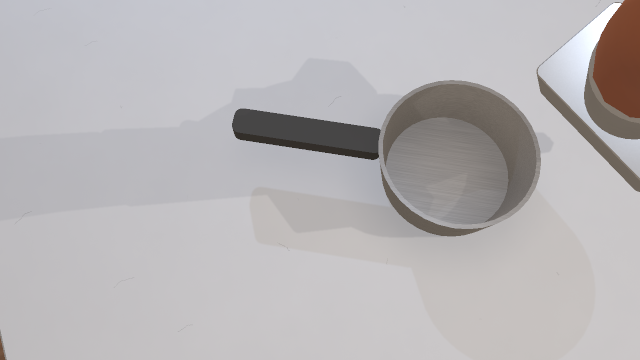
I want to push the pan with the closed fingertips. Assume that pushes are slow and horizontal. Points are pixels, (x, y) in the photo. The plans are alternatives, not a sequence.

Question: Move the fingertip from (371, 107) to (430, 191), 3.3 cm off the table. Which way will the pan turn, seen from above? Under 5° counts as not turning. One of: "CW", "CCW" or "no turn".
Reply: CCW

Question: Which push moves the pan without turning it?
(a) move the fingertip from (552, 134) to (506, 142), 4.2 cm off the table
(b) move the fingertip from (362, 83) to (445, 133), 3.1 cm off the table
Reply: (a)
